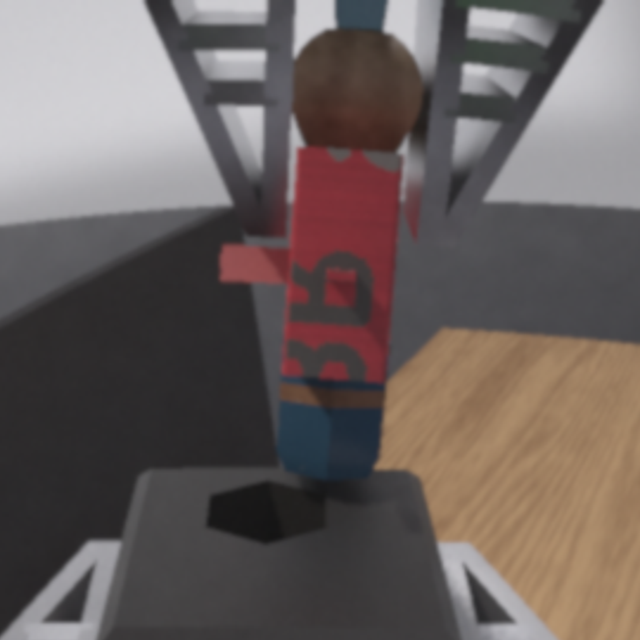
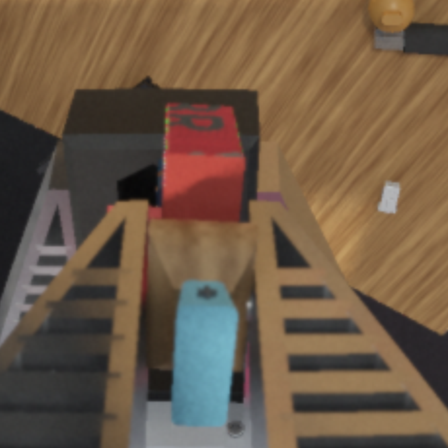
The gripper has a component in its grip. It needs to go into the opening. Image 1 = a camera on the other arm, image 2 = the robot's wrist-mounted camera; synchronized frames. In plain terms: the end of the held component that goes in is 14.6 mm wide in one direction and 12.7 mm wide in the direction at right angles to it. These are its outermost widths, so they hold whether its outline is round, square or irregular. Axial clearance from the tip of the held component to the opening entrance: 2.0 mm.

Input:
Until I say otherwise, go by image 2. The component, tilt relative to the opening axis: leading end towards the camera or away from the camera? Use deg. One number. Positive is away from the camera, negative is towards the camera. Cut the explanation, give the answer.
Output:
13
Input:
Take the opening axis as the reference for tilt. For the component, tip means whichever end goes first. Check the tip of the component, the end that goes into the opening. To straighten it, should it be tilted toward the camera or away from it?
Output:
Toward the camera
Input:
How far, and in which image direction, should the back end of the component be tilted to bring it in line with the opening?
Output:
2° to the left
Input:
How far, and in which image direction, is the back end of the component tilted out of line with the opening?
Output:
2° to the right
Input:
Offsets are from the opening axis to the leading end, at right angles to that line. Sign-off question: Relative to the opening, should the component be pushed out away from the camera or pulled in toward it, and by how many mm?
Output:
Out away from the camera, 8.0 mm
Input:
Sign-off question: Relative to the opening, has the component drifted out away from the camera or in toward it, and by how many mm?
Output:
In toward the camera, 8.0 mm
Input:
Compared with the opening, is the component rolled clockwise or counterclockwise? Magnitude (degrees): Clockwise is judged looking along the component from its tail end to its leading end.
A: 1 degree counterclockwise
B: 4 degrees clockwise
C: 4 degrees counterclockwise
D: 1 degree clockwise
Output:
B
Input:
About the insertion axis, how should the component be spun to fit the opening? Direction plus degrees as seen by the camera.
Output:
CCW 4°
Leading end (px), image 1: (327, 469)
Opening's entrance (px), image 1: (267, 510)
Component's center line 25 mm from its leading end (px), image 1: (342, 271)
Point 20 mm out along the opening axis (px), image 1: (266, 353)
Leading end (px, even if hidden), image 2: (191, 174)
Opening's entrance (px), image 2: (154, 198)
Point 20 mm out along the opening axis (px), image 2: (146, 264)
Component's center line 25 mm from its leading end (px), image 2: (194, 231)
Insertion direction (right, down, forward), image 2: [0.02, -0.71, 0.70]
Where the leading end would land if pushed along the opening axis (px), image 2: (191, 168)
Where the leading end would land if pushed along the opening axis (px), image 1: (326, 483)
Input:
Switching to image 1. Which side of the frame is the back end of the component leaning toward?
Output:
Right
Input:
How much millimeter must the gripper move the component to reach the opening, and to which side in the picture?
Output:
7.3 mm to the left
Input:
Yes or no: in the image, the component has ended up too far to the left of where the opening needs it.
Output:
No
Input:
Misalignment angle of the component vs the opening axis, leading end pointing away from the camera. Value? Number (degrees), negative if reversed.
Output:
-13
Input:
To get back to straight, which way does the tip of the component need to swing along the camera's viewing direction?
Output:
Away from the camera
